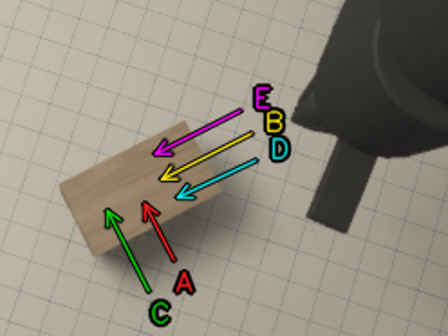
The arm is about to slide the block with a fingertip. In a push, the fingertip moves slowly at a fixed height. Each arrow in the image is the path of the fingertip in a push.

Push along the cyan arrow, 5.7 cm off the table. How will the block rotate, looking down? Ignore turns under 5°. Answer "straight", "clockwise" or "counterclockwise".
clockwise
